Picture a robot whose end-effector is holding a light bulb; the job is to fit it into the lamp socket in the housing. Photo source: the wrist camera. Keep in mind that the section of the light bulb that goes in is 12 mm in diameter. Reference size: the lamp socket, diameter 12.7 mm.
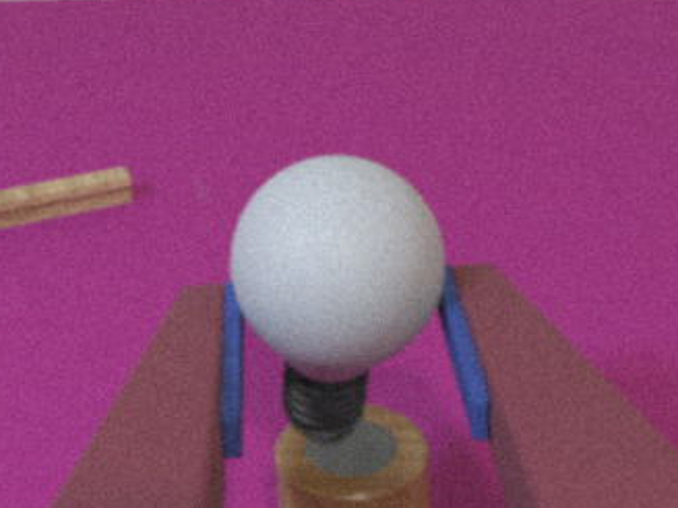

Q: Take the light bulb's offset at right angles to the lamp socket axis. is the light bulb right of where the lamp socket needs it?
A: no
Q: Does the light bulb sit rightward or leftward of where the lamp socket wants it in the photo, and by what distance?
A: Leftward, 3.6 mm
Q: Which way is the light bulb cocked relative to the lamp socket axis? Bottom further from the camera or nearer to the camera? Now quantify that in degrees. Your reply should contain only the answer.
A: Further, 15 degrees
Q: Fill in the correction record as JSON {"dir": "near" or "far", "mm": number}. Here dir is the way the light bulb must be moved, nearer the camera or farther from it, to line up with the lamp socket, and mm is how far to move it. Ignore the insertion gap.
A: {"dir": "near", "mm": 5.5}
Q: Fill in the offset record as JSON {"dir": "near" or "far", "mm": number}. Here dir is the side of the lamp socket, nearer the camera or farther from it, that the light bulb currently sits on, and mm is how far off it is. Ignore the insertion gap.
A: {"dir": "far", "mm": 5.5}
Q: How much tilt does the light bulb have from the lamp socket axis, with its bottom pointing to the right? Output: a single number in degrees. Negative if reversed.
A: -6
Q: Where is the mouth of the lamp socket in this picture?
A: (350, 446)
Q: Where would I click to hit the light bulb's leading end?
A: (322, 406)
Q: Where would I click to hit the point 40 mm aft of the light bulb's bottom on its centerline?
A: (344, 189)
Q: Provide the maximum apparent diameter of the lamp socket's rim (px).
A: 92 px
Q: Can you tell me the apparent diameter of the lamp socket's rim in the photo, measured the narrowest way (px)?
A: 57 px
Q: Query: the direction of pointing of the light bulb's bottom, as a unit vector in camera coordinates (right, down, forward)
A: [-0.03, 0.82, 0.57]
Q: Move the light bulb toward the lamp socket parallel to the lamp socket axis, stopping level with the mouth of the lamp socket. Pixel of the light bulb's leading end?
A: (323, 423)
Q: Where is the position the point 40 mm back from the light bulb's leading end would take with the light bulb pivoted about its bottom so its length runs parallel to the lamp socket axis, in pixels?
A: (307, 145)
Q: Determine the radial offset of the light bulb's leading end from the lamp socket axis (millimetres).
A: 6.6 mm
